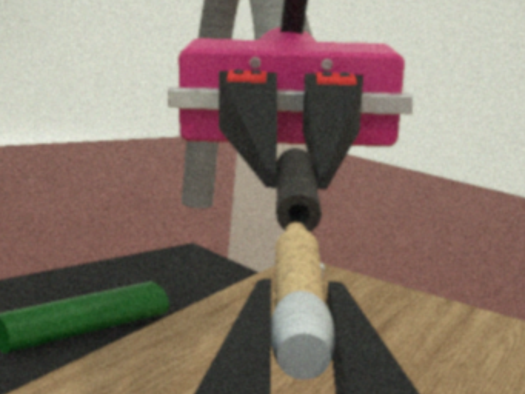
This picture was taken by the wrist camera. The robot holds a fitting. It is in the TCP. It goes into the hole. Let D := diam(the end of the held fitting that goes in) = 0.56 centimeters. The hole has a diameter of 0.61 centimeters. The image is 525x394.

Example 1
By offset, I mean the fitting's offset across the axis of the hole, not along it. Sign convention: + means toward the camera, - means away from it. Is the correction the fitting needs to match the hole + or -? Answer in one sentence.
The correction is +.
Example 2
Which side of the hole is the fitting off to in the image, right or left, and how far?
Left, 1 mm
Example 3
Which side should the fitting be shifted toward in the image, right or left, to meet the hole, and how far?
Right, 1 mm
